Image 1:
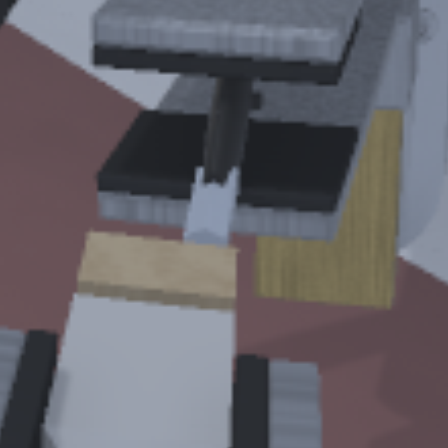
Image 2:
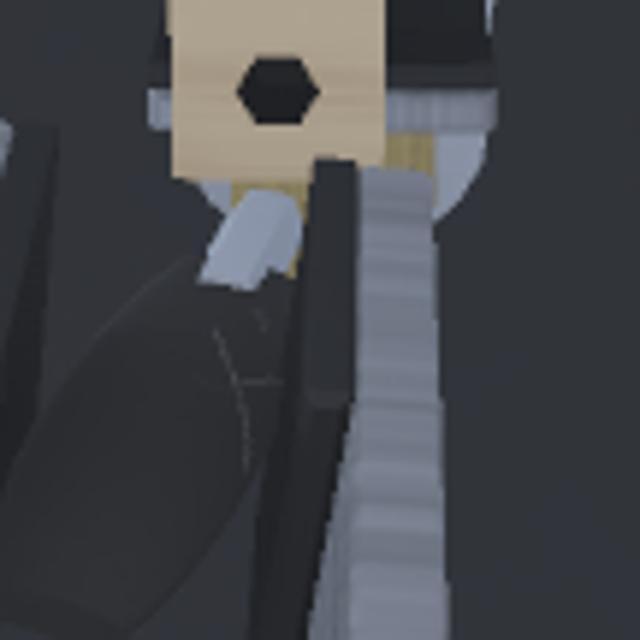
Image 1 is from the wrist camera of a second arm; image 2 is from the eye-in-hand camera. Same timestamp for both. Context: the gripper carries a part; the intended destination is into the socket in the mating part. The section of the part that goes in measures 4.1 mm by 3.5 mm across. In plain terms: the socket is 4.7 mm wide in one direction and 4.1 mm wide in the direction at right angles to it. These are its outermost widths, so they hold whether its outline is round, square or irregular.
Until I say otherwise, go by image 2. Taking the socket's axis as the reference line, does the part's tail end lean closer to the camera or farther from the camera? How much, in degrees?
Farther, 5 degrees
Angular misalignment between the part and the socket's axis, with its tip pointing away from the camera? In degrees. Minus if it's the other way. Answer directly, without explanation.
-5
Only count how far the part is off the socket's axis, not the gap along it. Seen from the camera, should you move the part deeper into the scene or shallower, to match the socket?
Shallower
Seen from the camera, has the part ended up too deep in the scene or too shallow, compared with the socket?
Too deep
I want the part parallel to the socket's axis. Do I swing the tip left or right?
Left
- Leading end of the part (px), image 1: (205, 245)
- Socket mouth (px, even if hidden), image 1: (155, 303)
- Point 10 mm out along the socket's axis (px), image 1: (164, 238)
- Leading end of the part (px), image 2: (269, 219)
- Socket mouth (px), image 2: (277, 91)
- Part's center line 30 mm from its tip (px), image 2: (74, 573)
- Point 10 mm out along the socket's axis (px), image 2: (269, 165)
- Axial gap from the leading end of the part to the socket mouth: 9.4 mm
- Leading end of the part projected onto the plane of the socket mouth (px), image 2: (277, 146)
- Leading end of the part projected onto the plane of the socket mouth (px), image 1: (200, 308)
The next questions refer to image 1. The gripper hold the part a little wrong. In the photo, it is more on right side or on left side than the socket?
Right side
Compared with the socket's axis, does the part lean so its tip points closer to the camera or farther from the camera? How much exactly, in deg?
Farther, 12 degrees
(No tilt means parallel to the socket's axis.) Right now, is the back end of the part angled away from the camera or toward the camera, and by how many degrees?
Toward the camera, 12 degrees
